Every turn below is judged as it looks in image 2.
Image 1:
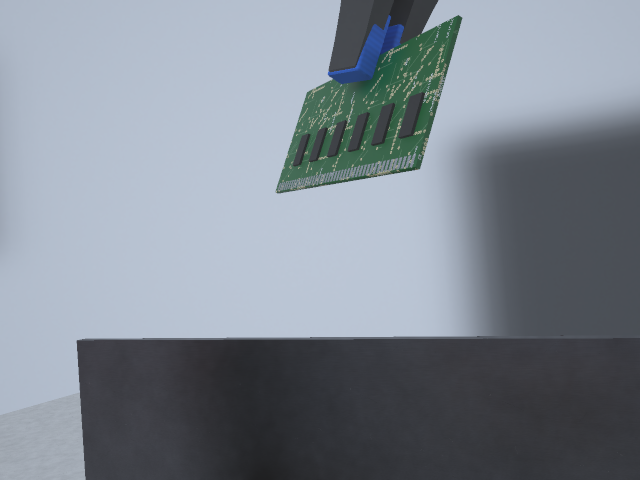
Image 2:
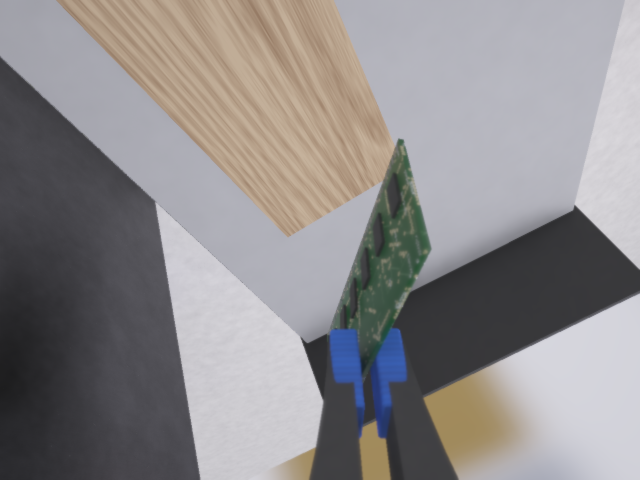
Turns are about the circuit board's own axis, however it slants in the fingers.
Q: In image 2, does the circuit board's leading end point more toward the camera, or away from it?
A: Away
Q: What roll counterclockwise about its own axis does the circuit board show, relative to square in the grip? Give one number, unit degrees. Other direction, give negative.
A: -12
